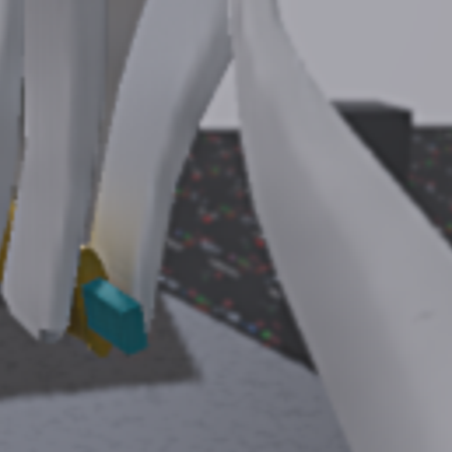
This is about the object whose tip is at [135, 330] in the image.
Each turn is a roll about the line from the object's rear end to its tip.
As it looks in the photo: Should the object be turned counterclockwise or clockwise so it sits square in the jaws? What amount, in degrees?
clockwise, 22°

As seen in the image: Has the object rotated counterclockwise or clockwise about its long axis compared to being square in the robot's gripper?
counterclockwise

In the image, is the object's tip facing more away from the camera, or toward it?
toward
